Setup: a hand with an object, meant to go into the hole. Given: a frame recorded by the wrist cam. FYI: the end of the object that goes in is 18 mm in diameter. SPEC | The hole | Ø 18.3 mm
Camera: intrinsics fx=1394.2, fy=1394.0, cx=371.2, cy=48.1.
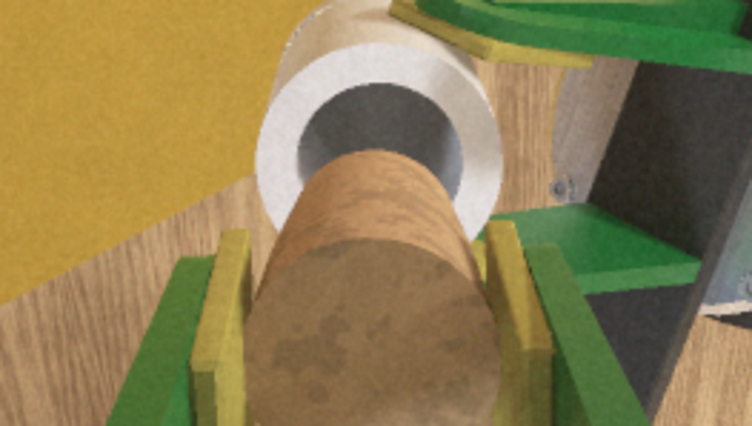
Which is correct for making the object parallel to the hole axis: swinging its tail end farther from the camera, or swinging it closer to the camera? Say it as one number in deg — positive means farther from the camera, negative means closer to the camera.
0
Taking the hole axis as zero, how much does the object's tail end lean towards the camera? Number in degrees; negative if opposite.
0
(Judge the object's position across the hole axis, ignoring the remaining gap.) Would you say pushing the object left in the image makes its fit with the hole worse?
Yes
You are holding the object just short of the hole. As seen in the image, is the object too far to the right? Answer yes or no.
No
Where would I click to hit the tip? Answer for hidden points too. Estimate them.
x=373, y=230
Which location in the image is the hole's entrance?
x=379, y=164
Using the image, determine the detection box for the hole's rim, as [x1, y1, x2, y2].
[296, 83, 462, 243]
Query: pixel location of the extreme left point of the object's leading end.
x=291, y=232
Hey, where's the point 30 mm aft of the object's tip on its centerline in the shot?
x=370, y=359
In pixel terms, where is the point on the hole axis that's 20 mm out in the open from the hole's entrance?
x=382, y=222
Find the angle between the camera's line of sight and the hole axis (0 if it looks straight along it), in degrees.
16 degrees
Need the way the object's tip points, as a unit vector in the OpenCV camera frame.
[0.01, -0.19, 0.98]
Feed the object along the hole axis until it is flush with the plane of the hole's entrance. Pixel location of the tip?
x=372, y=166
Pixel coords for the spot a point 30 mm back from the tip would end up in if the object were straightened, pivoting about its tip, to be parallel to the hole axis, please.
x=376, y=362
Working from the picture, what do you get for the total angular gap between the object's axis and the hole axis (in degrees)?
1 degree
